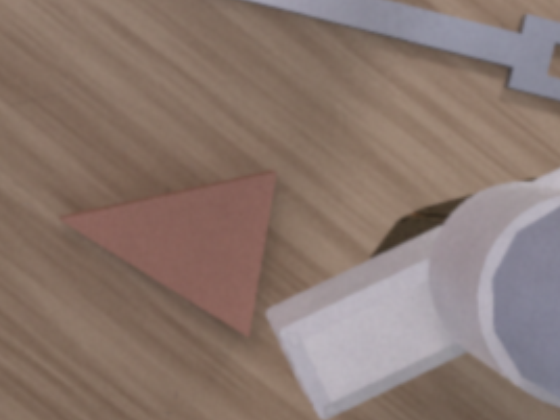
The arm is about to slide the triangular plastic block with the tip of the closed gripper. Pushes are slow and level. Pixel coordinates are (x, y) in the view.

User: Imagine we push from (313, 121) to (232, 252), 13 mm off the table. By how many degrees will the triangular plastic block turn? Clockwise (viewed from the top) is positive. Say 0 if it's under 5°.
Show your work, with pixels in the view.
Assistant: In the view, it goes mostly down.
The center of mass is at (193, 240).
The push's line passes right of the center of mass.
Pushing down, right of the center of mass, turns it clockwise.
Answer: 23
